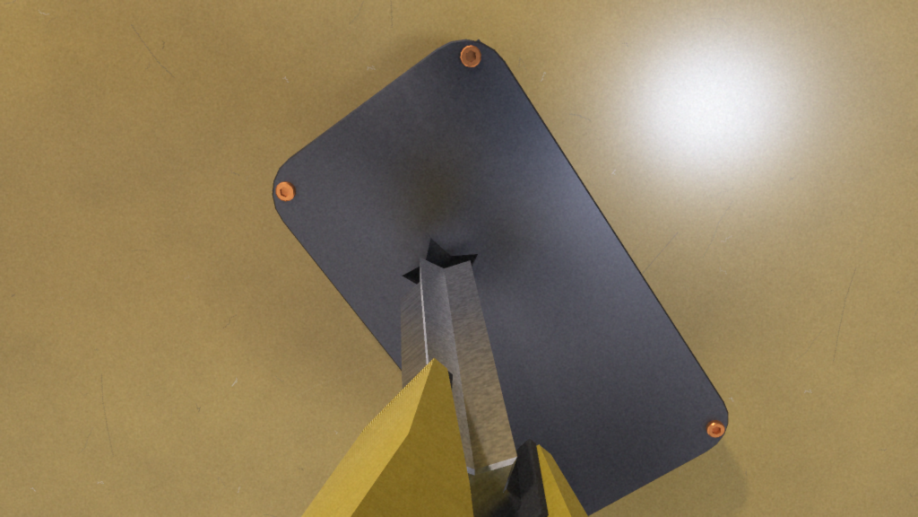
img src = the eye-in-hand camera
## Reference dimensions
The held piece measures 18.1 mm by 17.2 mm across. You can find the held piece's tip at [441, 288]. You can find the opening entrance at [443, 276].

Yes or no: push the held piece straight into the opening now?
No. Tilt the held piece's rear end 7° to the left and 9° toward the viewer, pivoting on its leading end. Roll it 13° clockwise, as seen from its rear end. Then guide it straight in.
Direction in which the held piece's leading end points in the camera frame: [-0.09, -0.45, 0.89]
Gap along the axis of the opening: 8 mm
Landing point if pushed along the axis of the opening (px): [442, 276]
